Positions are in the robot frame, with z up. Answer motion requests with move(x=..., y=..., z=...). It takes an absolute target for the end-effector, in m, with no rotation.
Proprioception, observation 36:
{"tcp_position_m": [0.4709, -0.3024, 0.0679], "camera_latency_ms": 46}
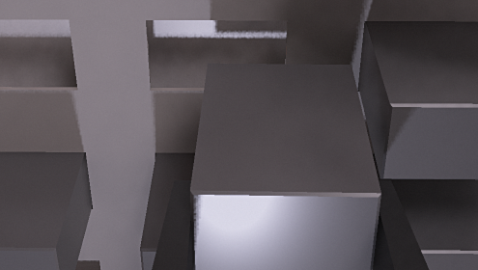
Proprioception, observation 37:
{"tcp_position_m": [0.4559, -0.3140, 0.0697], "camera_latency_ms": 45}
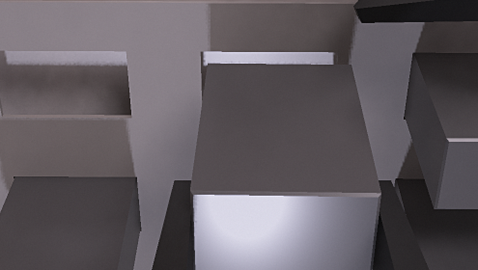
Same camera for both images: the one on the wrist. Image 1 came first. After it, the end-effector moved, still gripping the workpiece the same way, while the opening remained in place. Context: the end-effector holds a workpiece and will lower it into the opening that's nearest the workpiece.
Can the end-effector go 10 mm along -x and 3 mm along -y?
move(x=0.4459, y=-0.3170, z=0.0697)

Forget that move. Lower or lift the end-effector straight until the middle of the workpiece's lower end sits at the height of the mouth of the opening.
move(x=0.4559, y=-0.3140, z=0.0532)
